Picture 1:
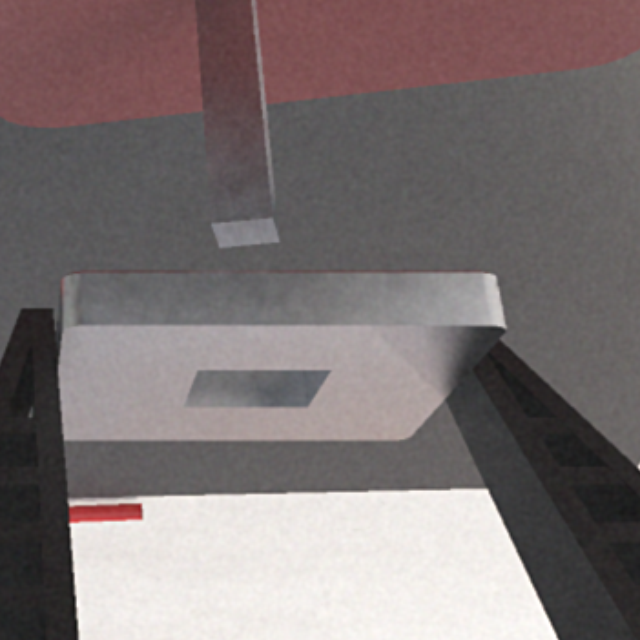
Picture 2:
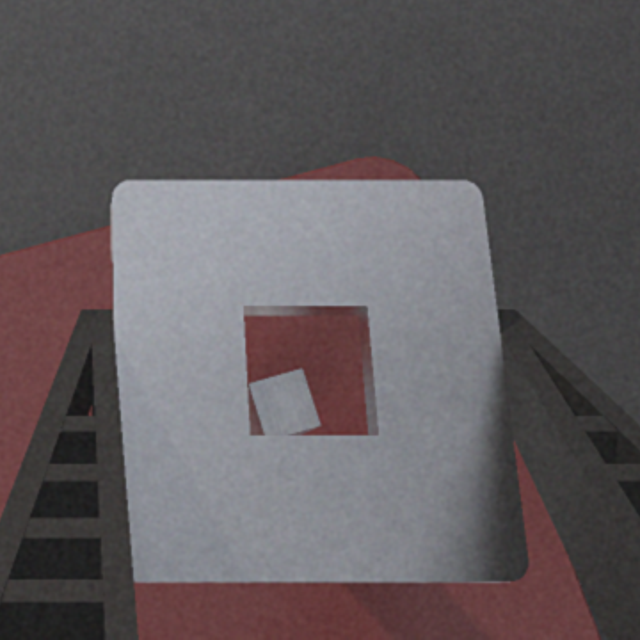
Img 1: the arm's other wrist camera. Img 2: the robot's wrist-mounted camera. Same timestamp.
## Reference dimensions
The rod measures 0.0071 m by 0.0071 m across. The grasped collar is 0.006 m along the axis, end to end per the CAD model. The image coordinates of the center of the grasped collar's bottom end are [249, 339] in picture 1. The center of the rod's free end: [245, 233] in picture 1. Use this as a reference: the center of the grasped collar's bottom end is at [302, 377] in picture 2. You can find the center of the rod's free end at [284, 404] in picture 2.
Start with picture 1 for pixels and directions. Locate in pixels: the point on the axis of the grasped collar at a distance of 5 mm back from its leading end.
[254, 383]
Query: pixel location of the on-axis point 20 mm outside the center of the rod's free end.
[260, 402]
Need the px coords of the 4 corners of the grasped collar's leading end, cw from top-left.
[62, 269], [501, 269], [400, 394], [48, 394]
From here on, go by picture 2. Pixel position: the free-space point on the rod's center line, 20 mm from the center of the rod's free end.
[313, 386]
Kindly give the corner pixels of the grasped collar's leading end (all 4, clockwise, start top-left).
[110, 192], [468, 192], [516, 583], [116, 583]
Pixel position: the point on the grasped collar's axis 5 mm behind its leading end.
[308, 370]
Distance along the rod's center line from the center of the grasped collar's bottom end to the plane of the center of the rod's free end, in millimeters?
12.1 mm
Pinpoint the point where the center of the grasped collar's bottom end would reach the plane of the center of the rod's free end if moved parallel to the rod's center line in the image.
[285, 388]
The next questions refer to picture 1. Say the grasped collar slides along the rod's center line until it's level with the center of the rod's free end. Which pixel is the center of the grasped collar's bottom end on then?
[241, 239]
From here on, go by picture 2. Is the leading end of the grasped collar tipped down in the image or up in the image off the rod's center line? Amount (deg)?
down, 2°
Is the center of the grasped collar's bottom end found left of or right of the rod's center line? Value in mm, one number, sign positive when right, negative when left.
0.2
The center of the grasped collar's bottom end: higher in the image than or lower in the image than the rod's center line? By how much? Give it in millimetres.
higher, 1.9 mm
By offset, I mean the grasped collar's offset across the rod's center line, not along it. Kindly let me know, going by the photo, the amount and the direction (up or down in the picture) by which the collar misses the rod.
Up, 1.9 mm
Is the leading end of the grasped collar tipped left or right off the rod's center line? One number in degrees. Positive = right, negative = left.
1
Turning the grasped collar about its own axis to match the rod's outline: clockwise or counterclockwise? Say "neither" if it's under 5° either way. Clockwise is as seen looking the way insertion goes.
counterclockwise
